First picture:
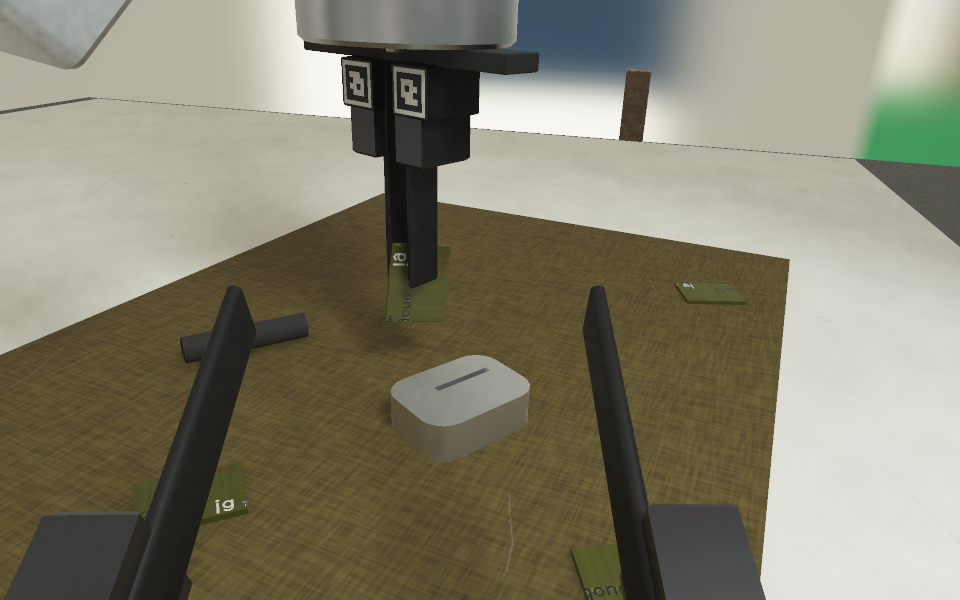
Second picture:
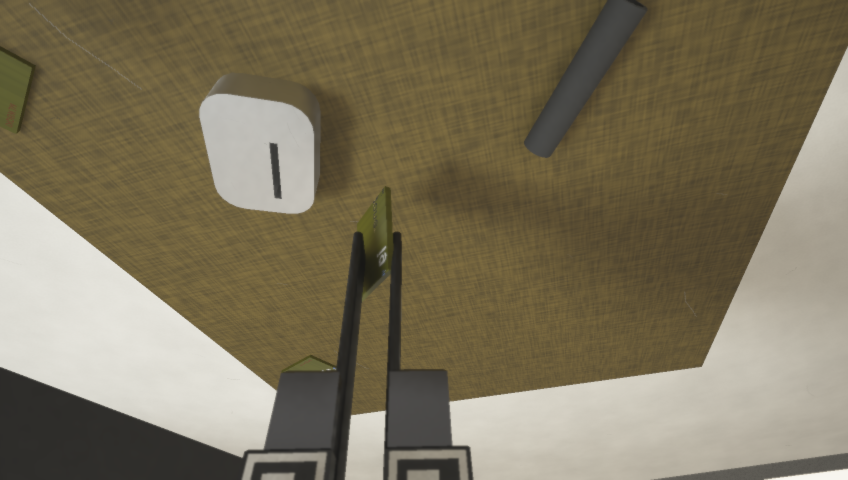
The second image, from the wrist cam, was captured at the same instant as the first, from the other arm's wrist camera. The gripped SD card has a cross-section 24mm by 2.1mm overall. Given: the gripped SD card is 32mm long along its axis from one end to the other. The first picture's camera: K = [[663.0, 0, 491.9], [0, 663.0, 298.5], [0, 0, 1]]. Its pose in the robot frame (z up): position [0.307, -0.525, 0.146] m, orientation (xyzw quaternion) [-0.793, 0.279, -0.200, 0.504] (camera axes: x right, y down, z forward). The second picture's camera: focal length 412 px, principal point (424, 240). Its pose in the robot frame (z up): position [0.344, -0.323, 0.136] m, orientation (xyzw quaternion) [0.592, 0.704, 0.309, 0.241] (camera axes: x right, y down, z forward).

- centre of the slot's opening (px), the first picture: (462, 378)
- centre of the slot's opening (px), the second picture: (275, 172)
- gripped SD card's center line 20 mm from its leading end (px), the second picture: (373, 254)
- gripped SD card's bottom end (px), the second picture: (372, 206)
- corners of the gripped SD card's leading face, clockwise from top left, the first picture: (384, 320), (441, 320), (442, 322), (385, 321)
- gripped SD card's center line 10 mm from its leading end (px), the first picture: (416, 297)
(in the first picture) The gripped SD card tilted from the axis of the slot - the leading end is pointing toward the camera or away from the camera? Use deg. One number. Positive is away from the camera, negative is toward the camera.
-10.5
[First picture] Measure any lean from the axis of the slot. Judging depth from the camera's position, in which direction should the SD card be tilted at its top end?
Toward the camera's position
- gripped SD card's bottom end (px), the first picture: (414, 321)
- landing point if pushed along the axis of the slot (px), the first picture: (414, 341)
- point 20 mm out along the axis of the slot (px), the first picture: (463, 331)
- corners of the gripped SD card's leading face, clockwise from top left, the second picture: (384, 185), (390, 187), (362, 224), (357, 223)
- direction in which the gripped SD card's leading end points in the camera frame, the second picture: [-0.08, -0.84, 0.53]
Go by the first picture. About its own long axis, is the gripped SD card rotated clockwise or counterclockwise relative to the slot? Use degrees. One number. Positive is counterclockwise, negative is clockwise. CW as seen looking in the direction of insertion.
-19.3
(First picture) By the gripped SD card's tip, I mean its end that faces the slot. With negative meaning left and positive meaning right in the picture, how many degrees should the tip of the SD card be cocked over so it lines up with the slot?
5.7°
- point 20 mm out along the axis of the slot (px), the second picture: (262, 210)
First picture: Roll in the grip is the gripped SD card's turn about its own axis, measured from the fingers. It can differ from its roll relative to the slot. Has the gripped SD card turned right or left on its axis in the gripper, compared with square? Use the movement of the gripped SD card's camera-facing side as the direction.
left
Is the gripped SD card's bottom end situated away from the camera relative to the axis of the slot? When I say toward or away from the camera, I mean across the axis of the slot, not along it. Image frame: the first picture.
yes
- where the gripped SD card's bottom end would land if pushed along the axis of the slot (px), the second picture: (374, 189)
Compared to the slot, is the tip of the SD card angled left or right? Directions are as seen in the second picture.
Left.
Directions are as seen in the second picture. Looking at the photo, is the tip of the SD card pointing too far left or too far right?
It's pointing too far left.
